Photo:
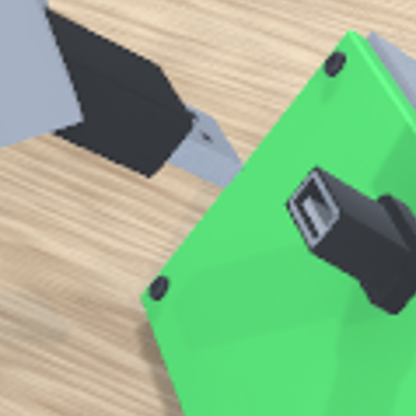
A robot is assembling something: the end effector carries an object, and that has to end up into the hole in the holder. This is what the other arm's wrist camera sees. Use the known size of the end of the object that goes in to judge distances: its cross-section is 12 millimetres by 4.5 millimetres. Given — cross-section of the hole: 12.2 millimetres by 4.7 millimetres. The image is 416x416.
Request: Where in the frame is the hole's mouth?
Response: x=313, y=208
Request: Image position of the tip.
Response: x=219, y=152
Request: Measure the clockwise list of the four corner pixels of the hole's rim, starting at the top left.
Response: x=312, y=176, x=334, y=216, x=314, y=241, x=293, y=201
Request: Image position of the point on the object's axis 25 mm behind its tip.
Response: x=81, y=86
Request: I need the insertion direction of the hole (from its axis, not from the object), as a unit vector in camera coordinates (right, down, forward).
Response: [0.70, 0.42, 0.58]
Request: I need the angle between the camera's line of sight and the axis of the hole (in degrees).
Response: 61 degrees
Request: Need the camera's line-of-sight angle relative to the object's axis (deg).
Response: 52 degrees
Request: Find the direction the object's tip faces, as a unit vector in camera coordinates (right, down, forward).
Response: [0.60, 0.29, 0.74]
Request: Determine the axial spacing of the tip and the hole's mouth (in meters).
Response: 0.017 m
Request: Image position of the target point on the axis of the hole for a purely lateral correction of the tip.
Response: x=219, y=152
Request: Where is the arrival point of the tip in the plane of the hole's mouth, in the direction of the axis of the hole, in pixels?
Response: x=313, y=208
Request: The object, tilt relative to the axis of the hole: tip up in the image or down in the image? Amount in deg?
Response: Up, 4 degrees
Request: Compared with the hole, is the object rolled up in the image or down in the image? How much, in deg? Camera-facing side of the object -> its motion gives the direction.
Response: Down, 3 degrees
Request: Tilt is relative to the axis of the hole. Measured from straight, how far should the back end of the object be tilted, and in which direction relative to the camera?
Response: 13°, away from the camera
